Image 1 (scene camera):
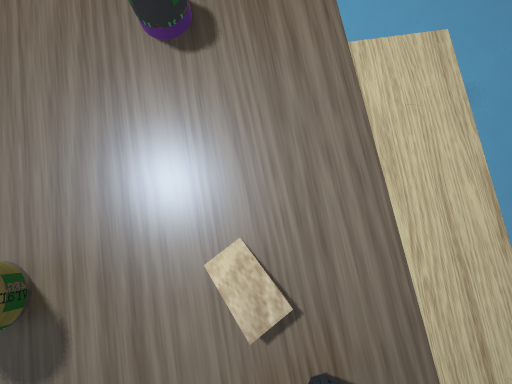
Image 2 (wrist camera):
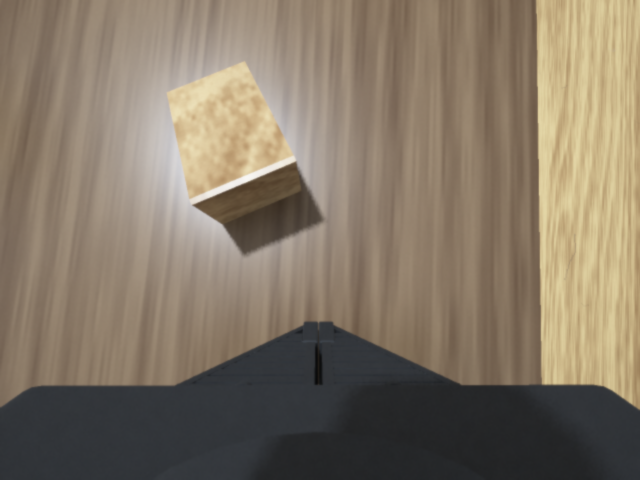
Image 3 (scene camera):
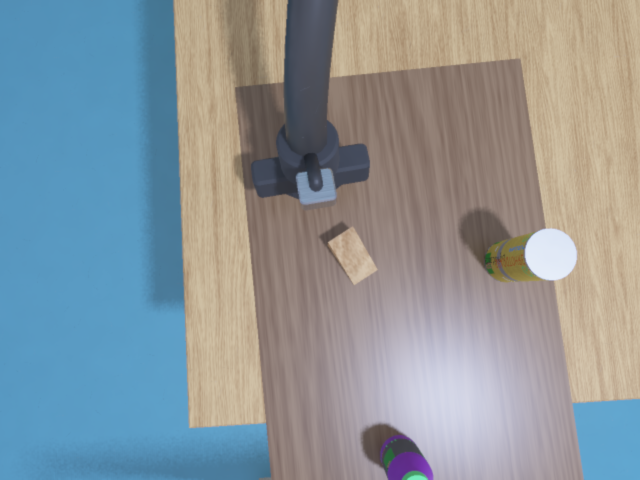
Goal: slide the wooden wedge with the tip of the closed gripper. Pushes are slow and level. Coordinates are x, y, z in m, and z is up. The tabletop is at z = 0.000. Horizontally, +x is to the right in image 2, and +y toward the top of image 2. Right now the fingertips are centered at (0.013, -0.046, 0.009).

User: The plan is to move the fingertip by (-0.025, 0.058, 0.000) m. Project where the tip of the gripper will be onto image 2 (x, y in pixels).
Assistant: (254, 190)

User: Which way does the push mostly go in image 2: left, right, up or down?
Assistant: up

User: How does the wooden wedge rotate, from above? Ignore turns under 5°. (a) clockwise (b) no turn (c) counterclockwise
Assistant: b
